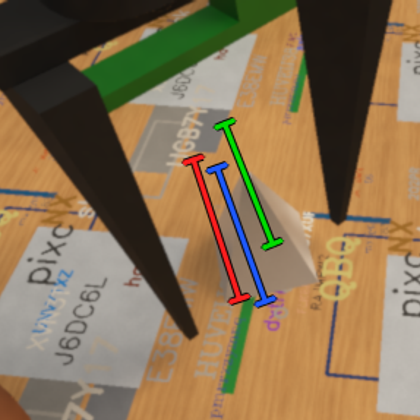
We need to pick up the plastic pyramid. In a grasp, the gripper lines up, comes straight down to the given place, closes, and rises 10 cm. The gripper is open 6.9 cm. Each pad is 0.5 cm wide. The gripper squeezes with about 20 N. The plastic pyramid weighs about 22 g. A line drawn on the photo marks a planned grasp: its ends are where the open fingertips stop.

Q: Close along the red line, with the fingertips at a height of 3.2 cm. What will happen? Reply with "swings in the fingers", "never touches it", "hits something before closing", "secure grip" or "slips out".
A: never touches it
